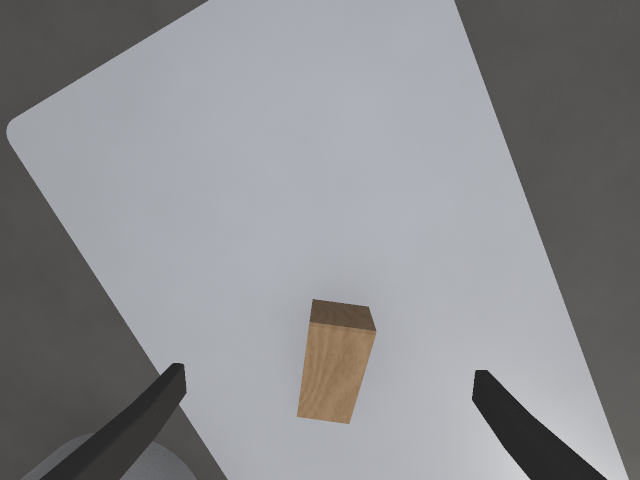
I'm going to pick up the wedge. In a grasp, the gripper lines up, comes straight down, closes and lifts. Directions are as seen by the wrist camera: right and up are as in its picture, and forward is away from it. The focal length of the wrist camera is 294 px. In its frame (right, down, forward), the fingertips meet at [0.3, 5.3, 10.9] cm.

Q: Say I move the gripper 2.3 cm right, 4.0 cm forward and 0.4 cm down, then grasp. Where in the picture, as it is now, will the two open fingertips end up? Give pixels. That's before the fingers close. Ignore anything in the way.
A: [265, 350] and [477, 354]

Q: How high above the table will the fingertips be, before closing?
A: 0.6 cm

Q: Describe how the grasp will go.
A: It's held firmly, and lifts cleanly.
